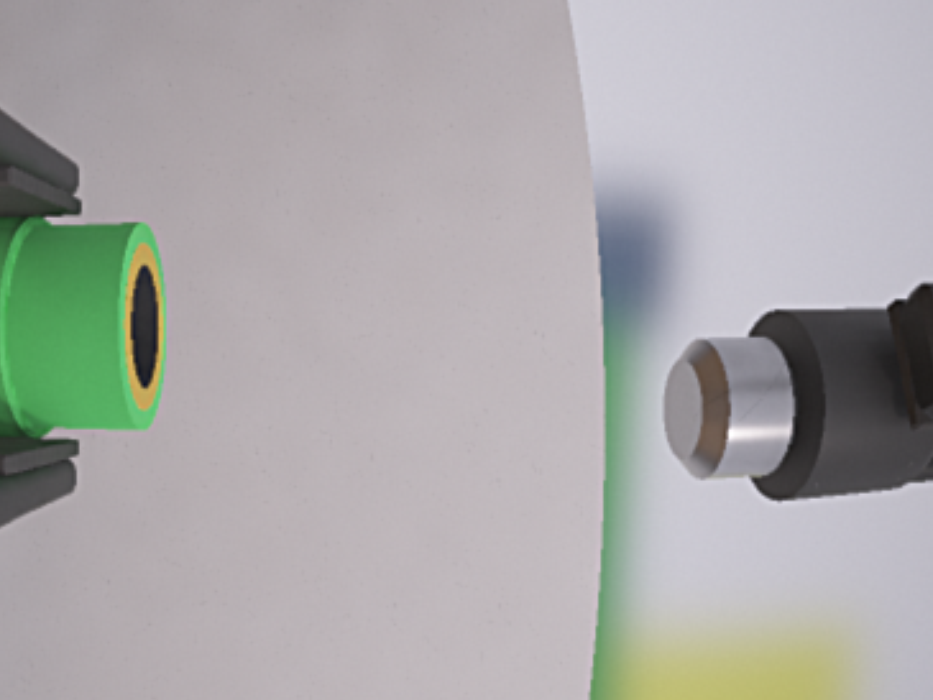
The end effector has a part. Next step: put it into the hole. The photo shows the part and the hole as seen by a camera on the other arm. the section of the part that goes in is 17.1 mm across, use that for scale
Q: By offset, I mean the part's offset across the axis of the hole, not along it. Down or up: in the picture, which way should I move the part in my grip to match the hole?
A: up
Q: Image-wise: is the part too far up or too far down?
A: Too far down
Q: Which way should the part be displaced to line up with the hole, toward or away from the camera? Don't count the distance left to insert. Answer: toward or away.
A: away
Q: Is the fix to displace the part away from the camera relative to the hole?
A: Yes
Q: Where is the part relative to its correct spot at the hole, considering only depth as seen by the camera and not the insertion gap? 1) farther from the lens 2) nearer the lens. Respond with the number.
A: 2
